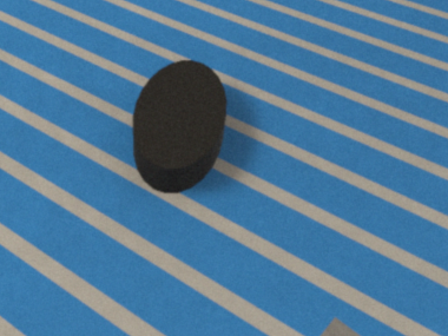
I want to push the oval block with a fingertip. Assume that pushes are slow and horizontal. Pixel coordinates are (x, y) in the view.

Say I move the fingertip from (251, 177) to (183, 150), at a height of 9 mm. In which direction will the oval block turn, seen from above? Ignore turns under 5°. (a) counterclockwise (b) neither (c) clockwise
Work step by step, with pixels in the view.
In the view, it goes mostly left.
The center of mass is at (179, 121).
The push's line passes below the center of mass.
Pushing left, below the center of mass, turns it clockwise.
Answer: c
